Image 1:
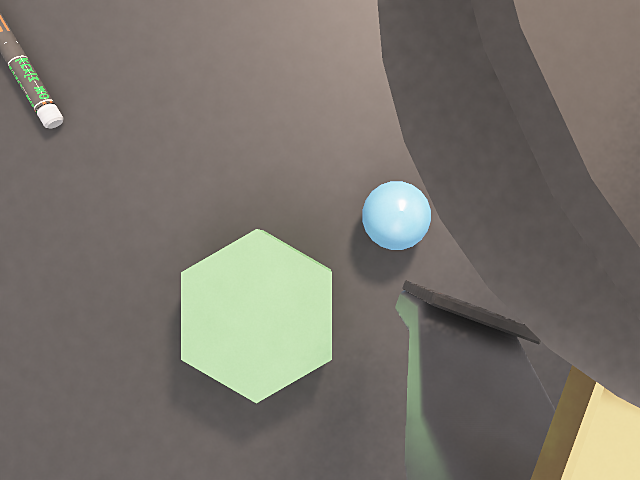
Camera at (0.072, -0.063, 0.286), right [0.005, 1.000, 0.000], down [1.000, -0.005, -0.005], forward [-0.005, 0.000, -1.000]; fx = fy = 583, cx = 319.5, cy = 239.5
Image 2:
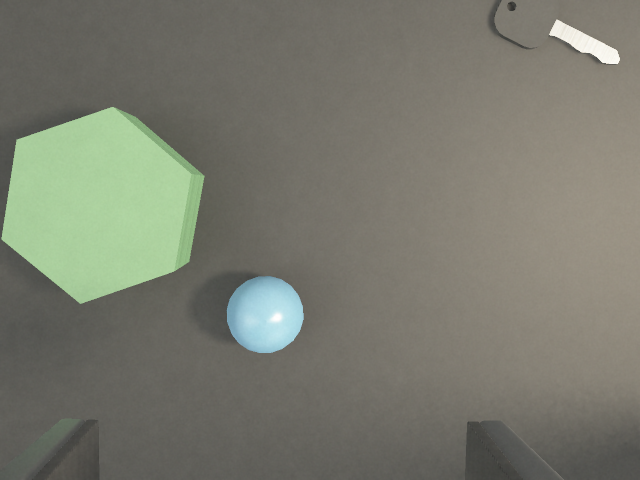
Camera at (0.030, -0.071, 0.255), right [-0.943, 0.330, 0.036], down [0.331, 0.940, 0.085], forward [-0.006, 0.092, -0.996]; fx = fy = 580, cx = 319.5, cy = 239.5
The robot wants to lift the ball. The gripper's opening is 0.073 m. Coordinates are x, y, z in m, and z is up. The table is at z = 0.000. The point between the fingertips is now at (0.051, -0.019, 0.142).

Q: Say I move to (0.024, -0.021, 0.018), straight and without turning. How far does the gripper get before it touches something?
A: About 0.114 m

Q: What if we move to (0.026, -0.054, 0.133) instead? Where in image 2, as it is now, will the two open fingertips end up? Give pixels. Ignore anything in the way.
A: (170, 261) and (515, 266)
